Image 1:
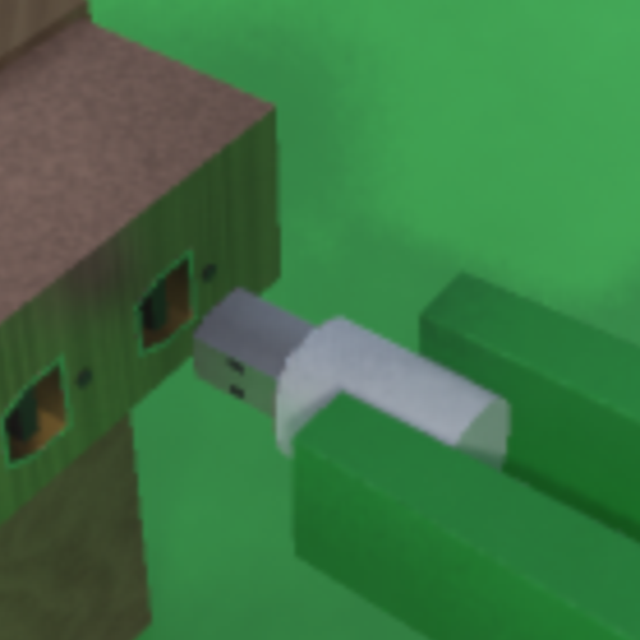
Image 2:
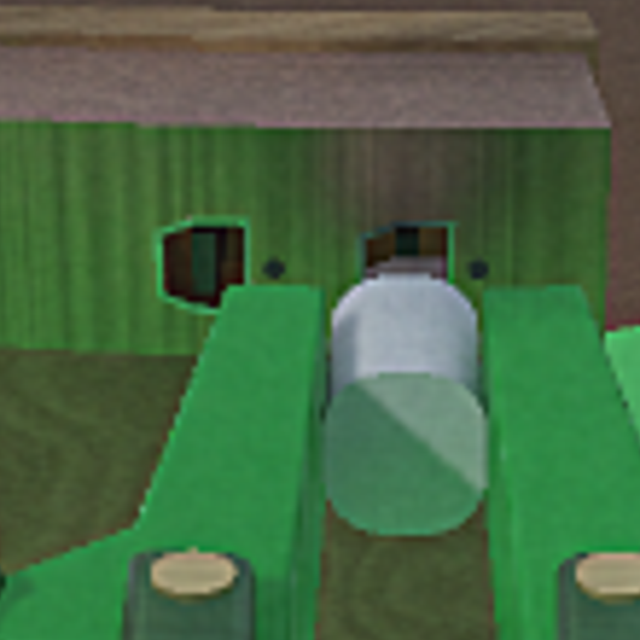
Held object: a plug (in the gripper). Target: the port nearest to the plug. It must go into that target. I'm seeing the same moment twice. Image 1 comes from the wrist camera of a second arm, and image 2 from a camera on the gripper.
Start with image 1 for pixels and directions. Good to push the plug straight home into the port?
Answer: Yes. It's lined up and straight, so guide it straight in.

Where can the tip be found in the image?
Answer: (215,335)

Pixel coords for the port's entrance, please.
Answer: (165,307)

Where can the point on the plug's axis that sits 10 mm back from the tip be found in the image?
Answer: (293,375)

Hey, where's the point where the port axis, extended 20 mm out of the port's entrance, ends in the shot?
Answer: (322,388)

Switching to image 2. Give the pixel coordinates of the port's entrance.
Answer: (406,269)

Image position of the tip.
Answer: (404,296)

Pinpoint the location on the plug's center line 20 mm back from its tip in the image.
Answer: (404,390)

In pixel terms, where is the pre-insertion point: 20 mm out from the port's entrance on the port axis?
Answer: (406,355)

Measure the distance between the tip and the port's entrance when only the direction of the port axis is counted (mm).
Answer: 7

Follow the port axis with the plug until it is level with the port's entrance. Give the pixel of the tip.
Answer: (404,270)

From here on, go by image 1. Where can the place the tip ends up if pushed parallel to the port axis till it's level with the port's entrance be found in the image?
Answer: (164,309)
